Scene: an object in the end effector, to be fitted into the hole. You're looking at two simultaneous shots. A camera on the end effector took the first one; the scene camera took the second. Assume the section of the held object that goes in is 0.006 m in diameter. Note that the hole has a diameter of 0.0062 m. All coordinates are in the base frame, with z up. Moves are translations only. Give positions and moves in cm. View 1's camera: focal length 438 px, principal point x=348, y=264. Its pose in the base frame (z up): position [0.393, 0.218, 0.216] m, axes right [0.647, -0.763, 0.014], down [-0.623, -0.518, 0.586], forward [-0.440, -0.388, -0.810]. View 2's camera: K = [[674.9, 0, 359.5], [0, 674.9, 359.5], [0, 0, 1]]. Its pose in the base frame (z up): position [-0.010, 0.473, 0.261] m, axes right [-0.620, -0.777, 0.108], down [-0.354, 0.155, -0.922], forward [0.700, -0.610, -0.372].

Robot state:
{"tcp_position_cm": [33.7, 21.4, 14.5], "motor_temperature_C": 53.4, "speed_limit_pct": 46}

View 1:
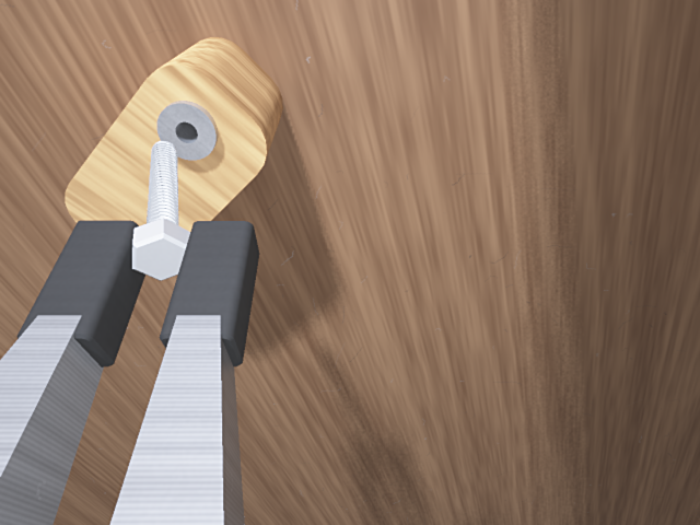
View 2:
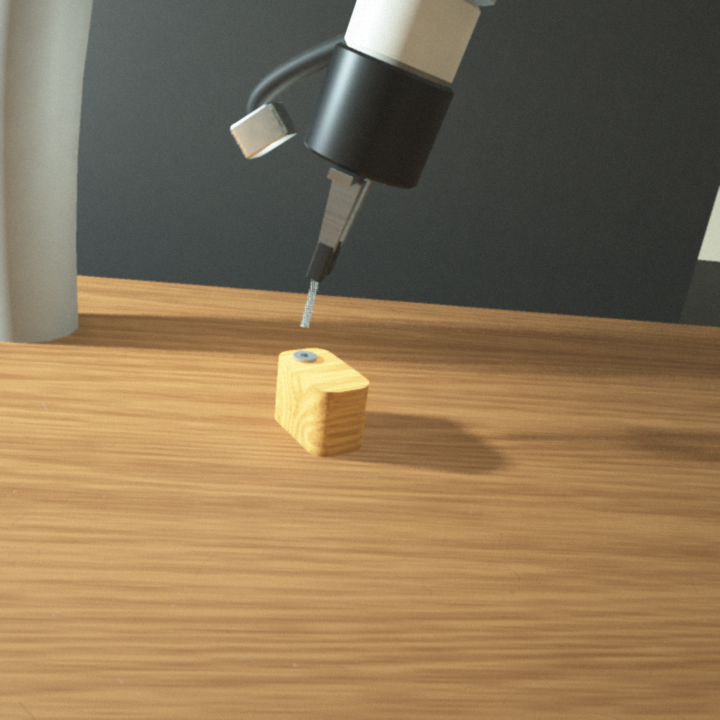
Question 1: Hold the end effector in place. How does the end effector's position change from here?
[0.0, 0.0, 0.0]
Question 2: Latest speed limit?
46%
